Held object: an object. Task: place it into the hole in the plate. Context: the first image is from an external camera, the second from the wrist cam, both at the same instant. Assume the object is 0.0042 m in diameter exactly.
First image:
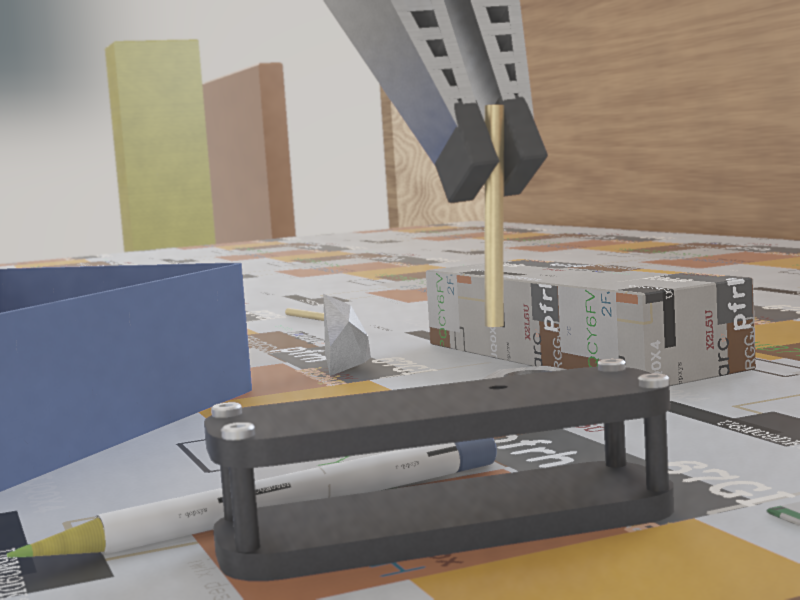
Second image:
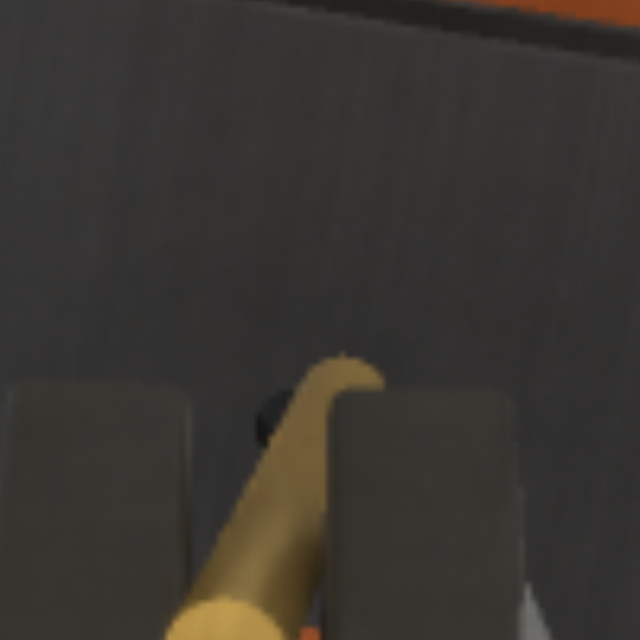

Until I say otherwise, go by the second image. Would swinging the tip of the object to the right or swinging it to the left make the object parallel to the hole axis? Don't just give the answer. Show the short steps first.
Tip at [342, 398]
30 mm back along its center line: [279, 539]
If it were straight, that would be at [321, 553]
The difference has a component of 41.8 px to the left
At about 25.96 px/mm, that's 41.8 / 25.96 = 1.6 mm
Its tail end leans asin(1.6 / 30) = 3° that way, so its tip points to the right
Final answer: left

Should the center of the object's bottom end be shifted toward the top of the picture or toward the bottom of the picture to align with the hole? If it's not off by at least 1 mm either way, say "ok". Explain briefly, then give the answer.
Tip at [342, 398], hole at [296, 428]
Gap along the axis ≈ 15.0 mm
Pushed straight in, it lands at [350, 340]
Its miss has a component of 88.5 px toward the top of the picture
Scale that way ≈ 18.23 px/mm
Offset = 88.5 / 18.23 = 4.9 mm
Final answer: down
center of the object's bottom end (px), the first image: [493, 325]
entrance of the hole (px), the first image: [498, 387]
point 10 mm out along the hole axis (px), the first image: [495, 343]
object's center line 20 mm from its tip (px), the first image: [494, 234]
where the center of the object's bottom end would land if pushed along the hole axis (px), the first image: [497, 392]
